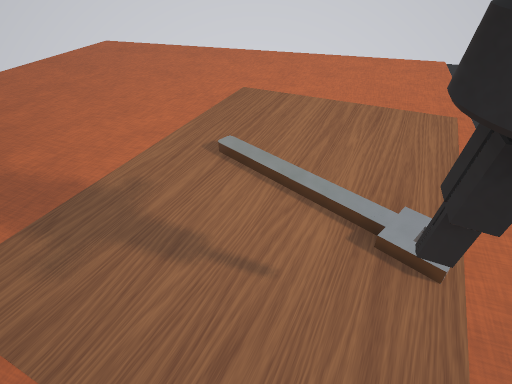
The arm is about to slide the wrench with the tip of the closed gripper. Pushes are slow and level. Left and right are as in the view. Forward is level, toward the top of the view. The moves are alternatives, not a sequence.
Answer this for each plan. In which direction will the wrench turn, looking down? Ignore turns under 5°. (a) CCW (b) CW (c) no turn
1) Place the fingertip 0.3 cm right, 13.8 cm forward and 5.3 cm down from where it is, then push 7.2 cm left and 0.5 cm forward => c
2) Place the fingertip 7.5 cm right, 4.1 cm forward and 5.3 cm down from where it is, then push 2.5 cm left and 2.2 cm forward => c
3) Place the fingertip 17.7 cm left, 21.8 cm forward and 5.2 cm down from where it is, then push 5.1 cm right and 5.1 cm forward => b
